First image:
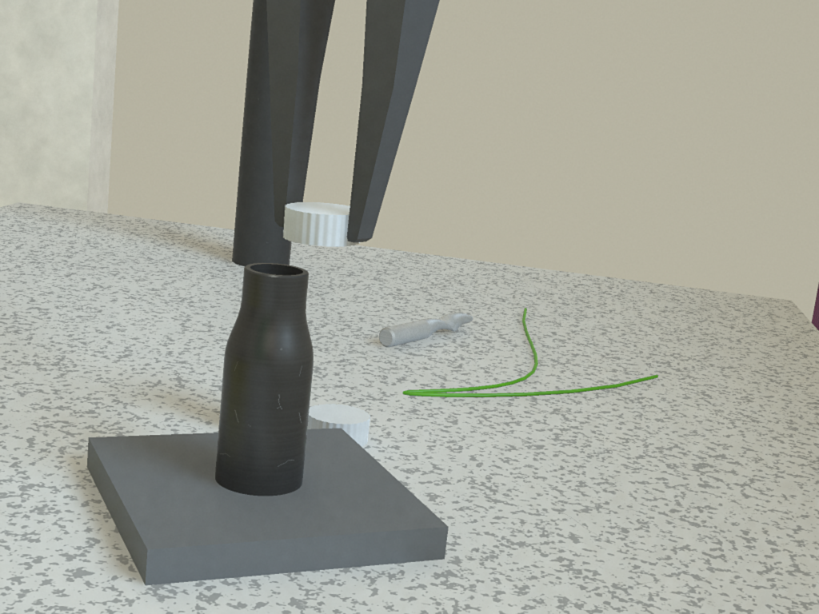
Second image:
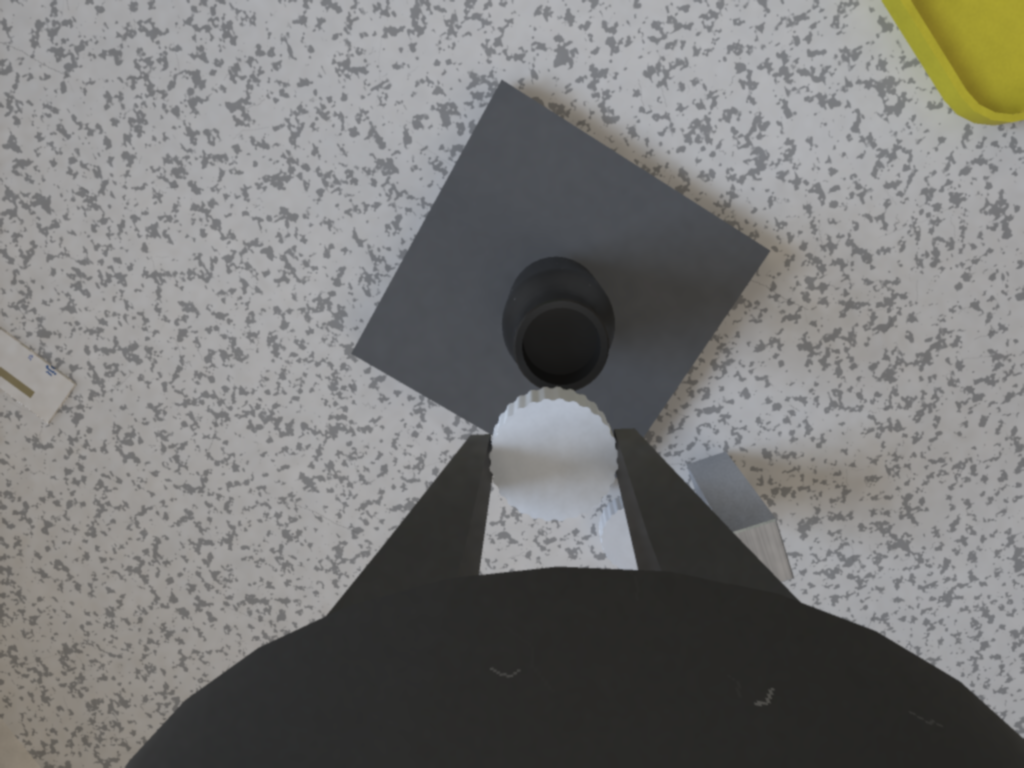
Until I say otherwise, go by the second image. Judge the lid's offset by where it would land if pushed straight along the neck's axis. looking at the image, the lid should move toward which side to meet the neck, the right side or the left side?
the right side
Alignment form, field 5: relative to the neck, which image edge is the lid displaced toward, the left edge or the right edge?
Left edge
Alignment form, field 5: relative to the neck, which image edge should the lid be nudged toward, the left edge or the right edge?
Right edge
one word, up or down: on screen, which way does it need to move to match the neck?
up
